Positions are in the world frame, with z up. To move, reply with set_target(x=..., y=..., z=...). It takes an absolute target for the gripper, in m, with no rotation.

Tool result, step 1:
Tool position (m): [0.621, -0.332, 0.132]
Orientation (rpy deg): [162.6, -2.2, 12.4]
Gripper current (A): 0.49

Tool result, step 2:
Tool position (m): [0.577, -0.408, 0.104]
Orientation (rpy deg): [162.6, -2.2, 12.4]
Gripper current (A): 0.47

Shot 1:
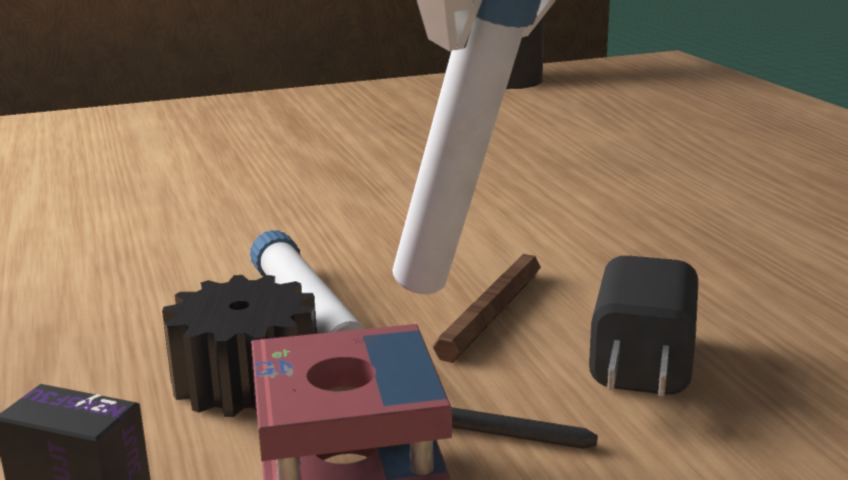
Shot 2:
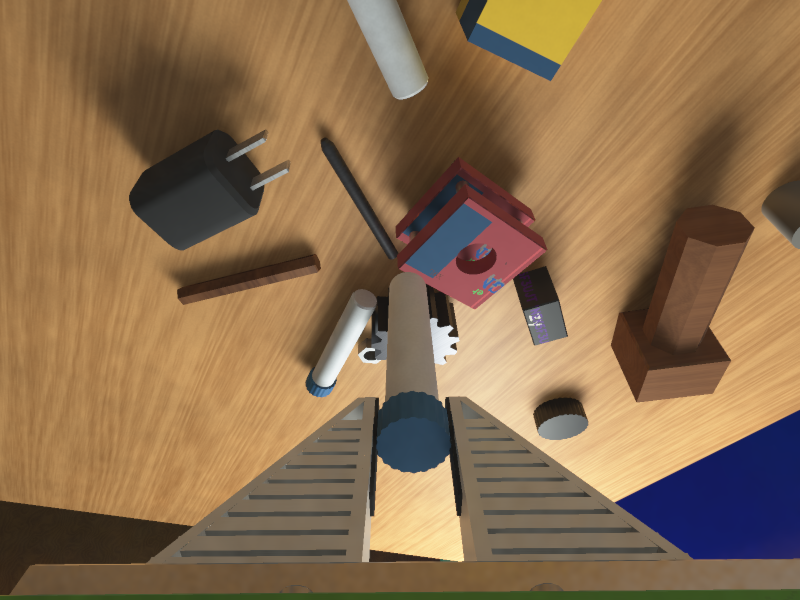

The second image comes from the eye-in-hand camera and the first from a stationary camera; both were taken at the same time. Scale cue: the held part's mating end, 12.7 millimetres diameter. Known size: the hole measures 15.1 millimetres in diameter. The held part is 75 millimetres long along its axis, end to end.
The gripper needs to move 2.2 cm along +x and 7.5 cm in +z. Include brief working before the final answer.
Now at [0.577, -0.408, 0.104]
Move by [0.022, 0.000, 0.075]
x: 0.577 + 0.022 = 0.599
y: -0.408 + 0.000 = -0.408
z: 0.104 + 0.075 = 0.179
=> set_target(x=0.599, y=-0.408, z=0.179)
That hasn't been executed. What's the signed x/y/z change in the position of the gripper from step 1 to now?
[-0.044, -0.076, -0.028]
